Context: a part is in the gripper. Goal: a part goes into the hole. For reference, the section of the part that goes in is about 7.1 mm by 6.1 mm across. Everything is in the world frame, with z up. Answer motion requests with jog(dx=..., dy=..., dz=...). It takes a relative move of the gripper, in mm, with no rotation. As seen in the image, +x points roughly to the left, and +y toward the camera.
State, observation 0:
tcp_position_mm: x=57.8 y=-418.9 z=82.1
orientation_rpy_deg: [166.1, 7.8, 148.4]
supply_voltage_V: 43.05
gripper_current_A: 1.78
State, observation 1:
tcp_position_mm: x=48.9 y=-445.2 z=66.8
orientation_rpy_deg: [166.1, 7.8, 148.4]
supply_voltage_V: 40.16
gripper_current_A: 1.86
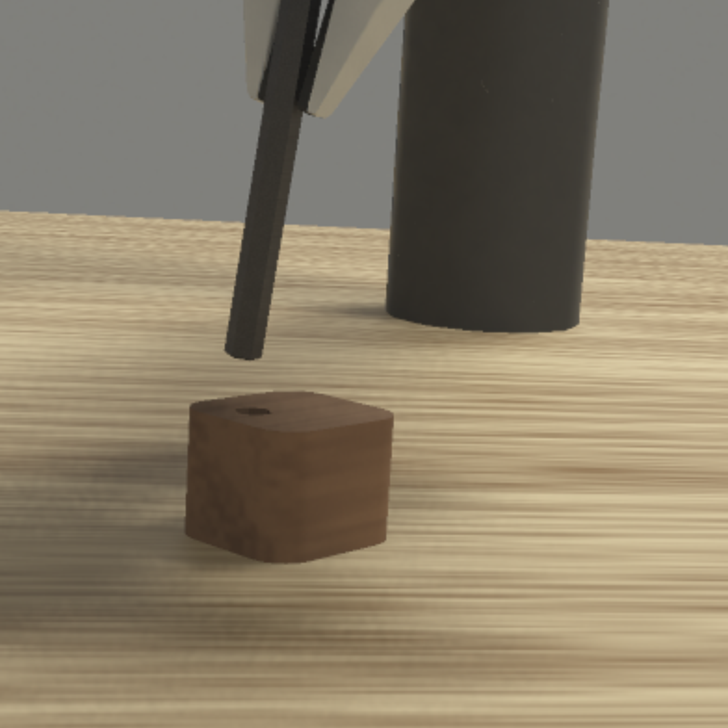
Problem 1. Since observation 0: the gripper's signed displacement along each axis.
x=-8.9 y=-26.3 z=-15.3
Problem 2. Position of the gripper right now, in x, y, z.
x=48.9 y=-445.2 z=66.8
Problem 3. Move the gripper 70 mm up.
jog(dx=0.0, dy=0.0, dz=70.0)
